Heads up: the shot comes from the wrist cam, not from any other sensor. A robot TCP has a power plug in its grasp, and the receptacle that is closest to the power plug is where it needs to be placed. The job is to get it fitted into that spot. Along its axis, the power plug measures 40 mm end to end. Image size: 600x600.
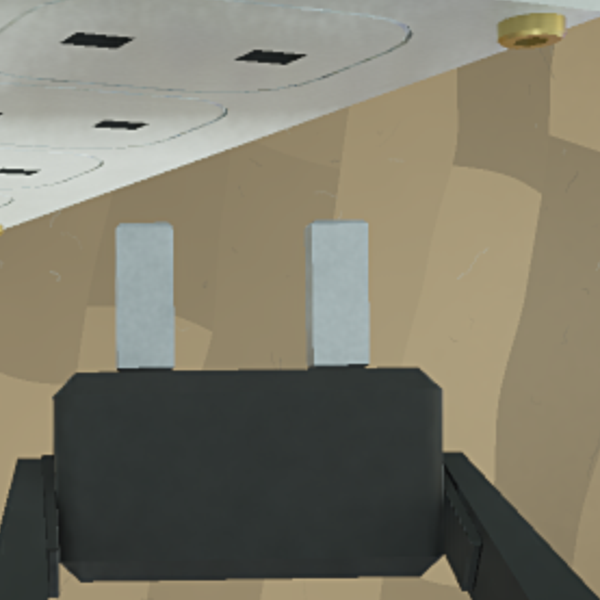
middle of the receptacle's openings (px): [186, 49]
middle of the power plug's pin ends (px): [239, 223]
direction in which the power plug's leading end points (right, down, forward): [-0.02, -1.00, -0.01]
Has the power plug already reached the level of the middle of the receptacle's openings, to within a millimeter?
no
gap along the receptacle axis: 19 mm
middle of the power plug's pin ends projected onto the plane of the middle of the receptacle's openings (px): [237, 54]
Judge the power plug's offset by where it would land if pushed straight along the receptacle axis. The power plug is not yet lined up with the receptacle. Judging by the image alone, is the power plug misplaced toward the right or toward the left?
Toward the right
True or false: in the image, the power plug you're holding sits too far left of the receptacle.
False
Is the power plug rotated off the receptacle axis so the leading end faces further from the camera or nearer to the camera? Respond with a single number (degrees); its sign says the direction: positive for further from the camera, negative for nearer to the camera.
0
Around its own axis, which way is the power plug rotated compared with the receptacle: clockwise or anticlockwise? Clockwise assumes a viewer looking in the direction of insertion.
anticlockwise
